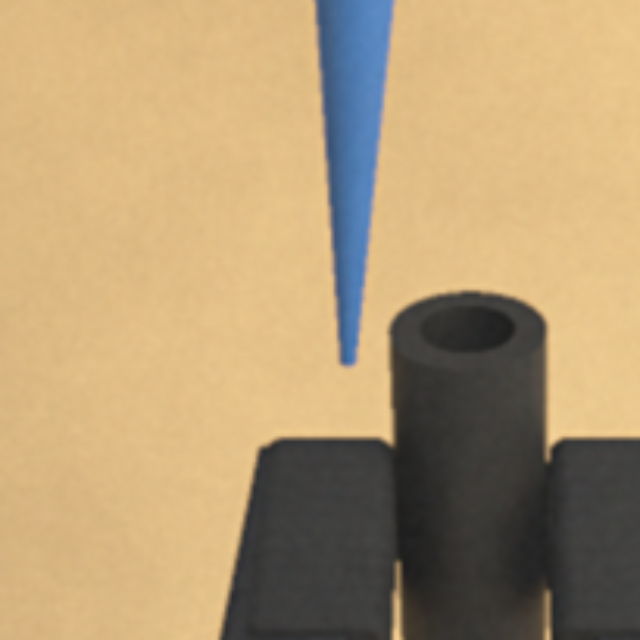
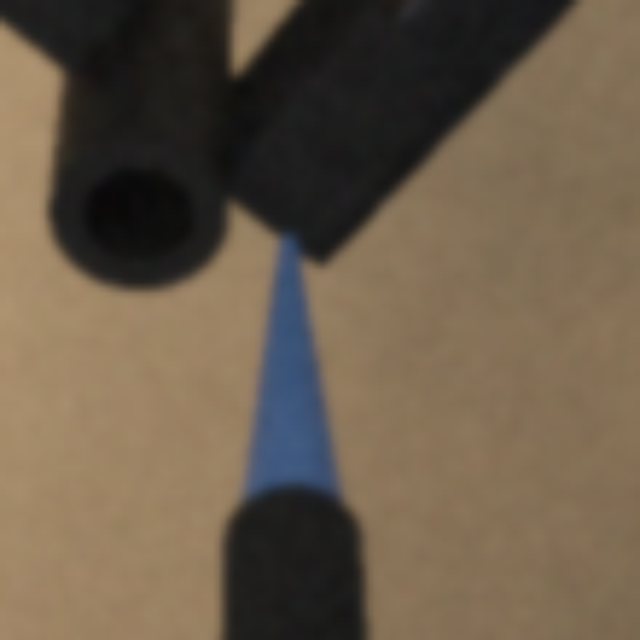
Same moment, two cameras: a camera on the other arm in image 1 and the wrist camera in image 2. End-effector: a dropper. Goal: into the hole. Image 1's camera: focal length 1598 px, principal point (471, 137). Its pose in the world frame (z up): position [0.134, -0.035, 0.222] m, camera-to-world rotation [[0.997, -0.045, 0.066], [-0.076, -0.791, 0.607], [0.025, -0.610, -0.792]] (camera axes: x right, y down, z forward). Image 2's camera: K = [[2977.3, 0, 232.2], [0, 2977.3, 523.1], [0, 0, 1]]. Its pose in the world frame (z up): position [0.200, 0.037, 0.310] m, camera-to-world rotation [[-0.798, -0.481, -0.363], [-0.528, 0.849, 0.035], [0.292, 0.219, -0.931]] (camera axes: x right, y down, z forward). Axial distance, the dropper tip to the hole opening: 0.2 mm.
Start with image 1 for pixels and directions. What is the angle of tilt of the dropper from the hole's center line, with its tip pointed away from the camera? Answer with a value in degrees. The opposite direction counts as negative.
5
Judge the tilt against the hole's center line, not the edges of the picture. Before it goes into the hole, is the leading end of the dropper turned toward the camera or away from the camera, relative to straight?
away
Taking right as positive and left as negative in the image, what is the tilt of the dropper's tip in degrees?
-4°
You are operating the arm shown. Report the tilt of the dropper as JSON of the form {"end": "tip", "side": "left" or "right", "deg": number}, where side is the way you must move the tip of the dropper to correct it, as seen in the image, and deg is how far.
{"end": "tip", "side": "right", "deg": 4}
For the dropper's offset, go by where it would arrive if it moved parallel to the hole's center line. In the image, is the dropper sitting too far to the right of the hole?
No
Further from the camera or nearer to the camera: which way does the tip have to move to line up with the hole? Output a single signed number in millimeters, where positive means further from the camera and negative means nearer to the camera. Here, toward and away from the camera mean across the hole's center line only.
4.7
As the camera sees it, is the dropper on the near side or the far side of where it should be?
the near side
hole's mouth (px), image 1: (467, 328)
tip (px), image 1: (347, 361)
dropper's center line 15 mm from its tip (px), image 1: (351, 187)
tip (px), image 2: (287, 243)
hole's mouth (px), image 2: (138, 215)
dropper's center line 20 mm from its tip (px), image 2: (290, 386)
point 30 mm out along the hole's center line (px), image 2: (121, 478)
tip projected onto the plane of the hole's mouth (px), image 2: (287, 242)
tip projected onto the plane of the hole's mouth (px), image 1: (348, 364)
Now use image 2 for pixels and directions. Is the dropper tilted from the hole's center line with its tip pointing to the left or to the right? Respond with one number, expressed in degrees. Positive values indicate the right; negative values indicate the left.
0
